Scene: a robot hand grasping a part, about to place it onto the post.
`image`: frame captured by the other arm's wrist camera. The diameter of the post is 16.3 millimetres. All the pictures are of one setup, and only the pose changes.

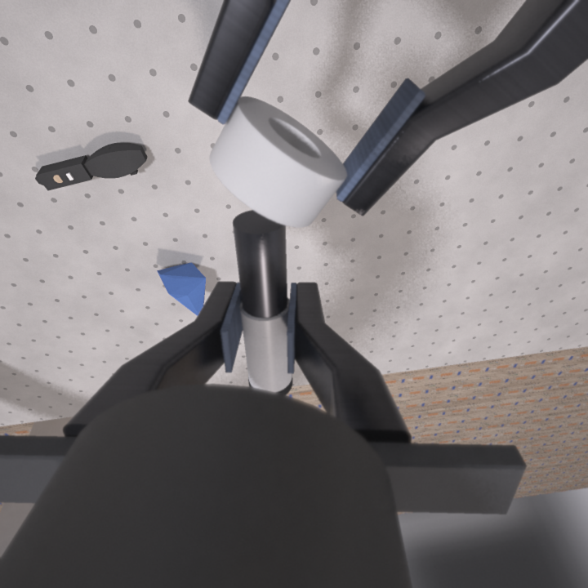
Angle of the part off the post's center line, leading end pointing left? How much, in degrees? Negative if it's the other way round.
33
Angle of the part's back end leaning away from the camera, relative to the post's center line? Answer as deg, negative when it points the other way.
-5
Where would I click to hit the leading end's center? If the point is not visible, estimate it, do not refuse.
[264, 186]
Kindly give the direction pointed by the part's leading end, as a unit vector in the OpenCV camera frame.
[-0.55, 0.65, 0.52]

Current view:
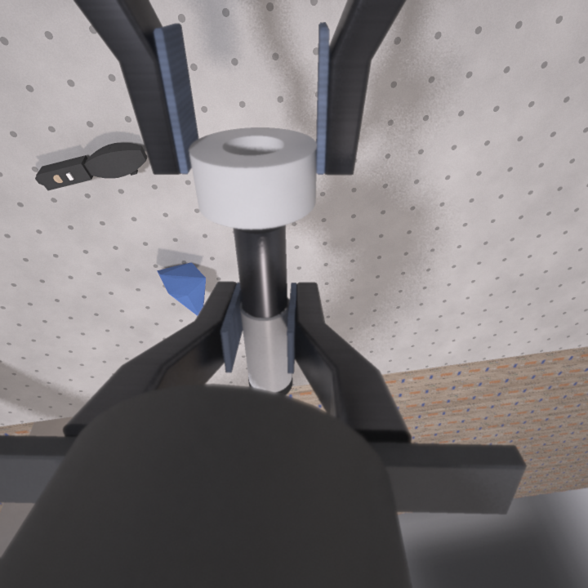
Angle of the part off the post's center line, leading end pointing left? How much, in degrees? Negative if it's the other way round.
0
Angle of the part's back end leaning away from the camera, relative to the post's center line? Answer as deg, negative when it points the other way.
0
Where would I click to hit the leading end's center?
[257, 201]
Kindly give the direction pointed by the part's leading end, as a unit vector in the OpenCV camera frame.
[0.01, 0.79, 0.61]

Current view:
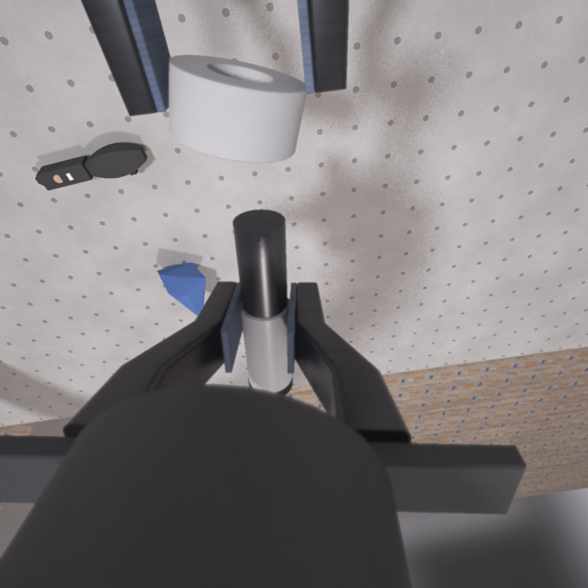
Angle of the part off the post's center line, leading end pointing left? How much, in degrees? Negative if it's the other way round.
12
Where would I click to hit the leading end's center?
[234, 138]
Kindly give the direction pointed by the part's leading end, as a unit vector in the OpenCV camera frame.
[-0.20, 0.78, 0.60]

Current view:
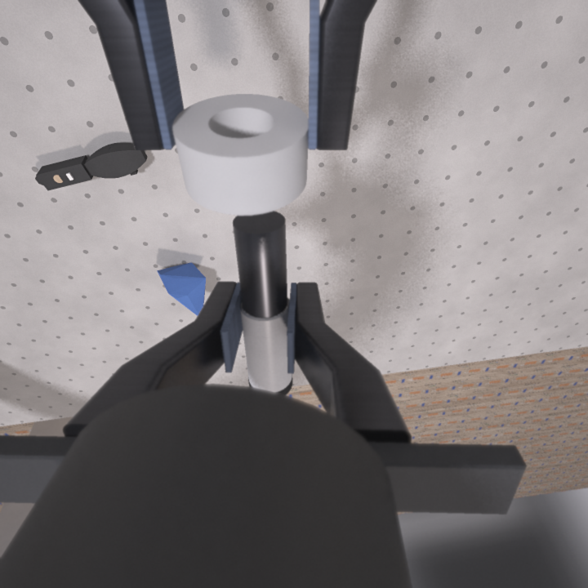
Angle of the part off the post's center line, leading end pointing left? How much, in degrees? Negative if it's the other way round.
0
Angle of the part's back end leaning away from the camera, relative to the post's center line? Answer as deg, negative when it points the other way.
-11
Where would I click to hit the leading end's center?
[246, 178]
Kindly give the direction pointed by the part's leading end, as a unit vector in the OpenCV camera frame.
[-0.02, 0.66, 0.75]

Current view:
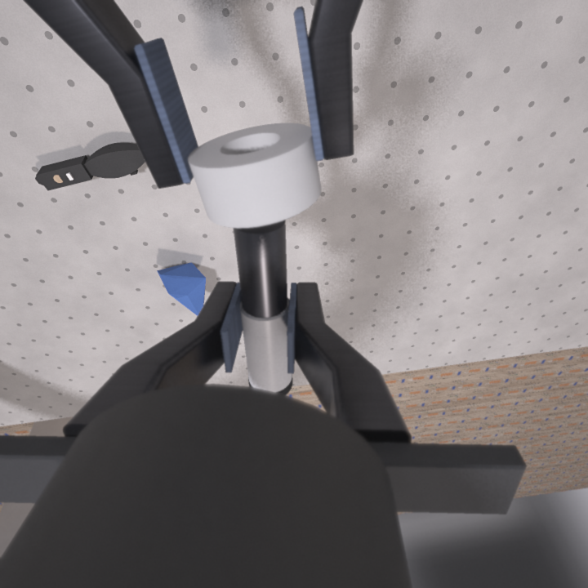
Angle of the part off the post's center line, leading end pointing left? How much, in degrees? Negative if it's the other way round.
-10
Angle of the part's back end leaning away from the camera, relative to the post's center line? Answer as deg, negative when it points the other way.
2
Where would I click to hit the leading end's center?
[263, 199]
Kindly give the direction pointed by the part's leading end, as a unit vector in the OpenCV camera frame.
[0.18, 0.78, 0.60]
